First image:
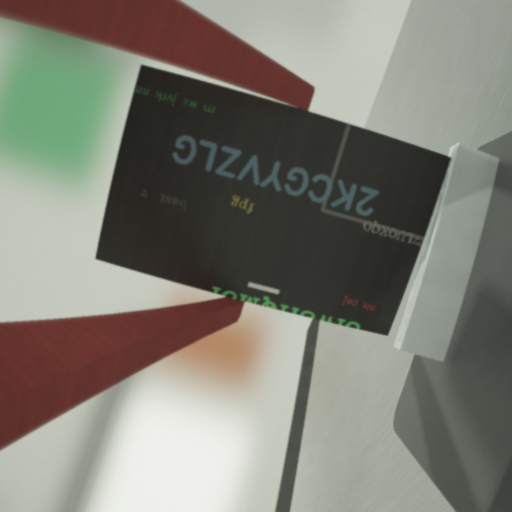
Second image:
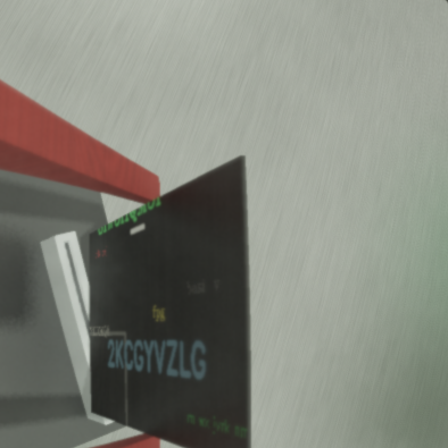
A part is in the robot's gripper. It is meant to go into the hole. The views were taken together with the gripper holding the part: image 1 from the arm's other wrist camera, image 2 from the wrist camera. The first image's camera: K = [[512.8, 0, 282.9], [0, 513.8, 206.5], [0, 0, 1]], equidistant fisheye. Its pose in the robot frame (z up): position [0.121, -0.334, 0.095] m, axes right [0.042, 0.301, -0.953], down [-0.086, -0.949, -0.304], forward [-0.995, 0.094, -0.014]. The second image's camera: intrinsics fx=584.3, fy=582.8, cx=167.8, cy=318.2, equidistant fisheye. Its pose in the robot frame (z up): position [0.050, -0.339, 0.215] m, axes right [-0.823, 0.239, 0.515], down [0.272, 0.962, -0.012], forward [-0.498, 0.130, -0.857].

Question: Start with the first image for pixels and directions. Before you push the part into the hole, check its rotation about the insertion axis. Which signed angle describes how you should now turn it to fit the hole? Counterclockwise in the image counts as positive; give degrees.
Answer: +15.8°

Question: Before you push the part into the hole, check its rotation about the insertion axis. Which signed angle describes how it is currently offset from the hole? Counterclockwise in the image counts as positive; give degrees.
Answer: -15.8°

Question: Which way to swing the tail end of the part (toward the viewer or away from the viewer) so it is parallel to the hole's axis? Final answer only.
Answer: Away

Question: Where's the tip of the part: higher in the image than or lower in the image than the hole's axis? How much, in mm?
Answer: Lower, 2 mm

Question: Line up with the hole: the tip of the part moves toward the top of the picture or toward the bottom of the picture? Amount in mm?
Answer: Up, 2 mm

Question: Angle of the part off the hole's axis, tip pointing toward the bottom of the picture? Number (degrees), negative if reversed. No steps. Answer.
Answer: -2.0

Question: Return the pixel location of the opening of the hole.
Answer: (428, 244)

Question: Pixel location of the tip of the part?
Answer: (420, 249)

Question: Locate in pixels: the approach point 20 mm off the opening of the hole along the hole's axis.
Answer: (361, 223)

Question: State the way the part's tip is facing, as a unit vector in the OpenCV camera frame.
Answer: [0.96, 0.27, 0.11]

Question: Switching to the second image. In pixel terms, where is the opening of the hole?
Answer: (89, 329)

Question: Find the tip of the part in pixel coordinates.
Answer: (90, 323)

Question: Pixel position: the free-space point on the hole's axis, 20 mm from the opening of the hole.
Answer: (118, 329)

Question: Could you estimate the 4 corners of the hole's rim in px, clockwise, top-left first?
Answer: (65, 246), (69, 245), (113, 409), (109, 410)

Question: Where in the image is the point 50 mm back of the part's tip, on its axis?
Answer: (159, 318)

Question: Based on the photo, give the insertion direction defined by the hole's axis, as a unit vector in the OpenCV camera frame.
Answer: [-0.51, 0.01, 0.86]

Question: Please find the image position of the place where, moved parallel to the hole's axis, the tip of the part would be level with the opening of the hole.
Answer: (88, 323)

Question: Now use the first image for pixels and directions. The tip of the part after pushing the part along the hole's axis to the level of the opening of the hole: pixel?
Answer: (426, 251)

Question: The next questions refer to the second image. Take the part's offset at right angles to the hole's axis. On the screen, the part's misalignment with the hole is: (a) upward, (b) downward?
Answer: (a) upward

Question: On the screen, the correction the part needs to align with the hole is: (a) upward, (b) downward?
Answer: (b) downward

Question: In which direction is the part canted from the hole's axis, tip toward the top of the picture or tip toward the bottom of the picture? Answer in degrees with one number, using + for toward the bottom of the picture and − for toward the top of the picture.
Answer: +1.0
